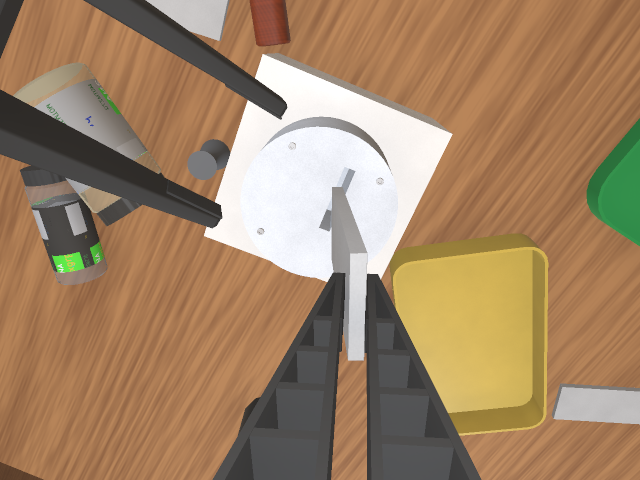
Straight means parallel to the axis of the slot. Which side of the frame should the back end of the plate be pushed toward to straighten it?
Left
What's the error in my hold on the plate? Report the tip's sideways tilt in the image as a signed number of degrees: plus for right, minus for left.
-4°
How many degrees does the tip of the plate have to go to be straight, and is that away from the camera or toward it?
4°, toward the camera
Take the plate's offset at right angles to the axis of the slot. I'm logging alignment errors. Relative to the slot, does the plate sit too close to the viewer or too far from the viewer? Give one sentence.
It sits too far from the viewer.
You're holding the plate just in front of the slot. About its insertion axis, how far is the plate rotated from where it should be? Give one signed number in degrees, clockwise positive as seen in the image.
-22°
